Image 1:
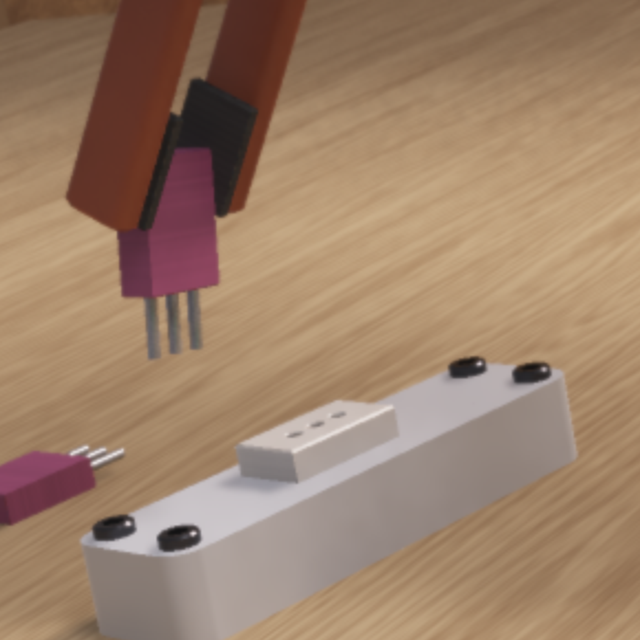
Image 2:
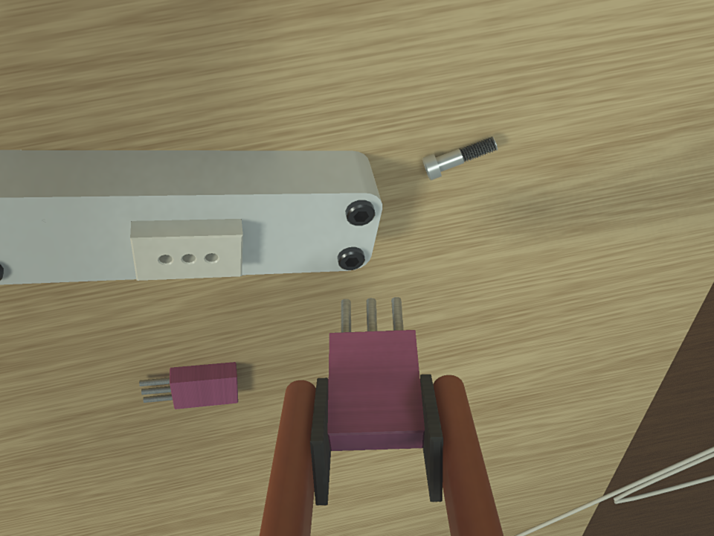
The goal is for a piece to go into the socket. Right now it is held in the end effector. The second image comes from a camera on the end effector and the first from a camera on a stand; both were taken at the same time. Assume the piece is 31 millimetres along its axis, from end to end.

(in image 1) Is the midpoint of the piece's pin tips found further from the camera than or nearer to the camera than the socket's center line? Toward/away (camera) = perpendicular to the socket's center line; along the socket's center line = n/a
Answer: Nearer
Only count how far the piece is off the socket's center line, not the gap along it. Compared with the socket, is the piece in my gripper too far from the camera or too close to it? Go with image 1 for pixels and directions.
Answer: It's too close to the camera.
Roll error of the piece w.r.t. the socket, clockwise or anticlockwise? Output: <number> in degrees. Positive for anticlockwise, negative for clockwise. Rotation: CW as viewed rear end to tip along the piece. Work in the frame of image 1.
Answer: +11
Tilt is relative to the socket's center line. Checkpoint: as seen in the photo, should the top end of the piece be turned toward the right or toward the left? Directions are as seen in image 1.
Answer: left
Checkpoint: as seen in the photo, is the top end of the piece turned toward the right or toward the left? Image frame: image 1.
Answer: right
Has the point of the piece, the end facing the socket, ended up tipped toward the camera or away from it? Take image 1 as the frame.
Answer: Toward the camera
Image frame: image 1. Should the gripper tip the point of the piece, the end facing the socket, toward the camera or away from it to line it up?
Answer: Away from it
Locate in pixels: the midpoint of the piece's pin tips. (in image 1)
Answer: (175,353)
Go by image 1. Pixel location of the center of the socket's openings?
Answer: (315,424)
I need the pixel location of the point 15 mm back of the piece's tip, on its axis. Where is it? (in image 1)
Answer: (169,257)
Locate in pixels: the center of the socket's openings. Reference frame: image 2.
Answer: (188,259)
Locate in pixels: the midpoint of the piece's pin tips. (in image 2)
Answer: (371,301)
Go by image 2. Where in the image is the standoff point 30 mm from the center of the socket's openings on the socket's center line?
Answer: (191,370)
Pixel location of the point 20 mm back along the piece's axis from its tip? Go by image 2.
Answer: (374,386)
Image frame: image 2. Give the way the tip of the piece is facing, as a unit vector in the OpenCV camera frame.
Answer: [-0.01, -0.74, 0.67]
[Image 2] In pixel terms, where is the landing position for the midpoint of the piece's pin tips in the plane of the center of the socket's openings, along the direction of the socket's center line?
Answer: (349,216)
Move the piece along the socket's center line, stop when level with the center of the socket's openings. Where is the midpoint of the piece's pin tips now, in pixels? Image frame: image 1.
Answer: (206,503)
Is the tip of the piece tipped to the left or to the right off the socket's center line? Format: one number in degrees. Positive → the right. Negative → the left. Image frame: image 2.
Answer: +10
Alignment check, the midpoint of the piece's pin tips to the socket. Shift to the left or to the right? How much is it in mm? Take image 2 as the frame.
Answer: 37.2 mm left
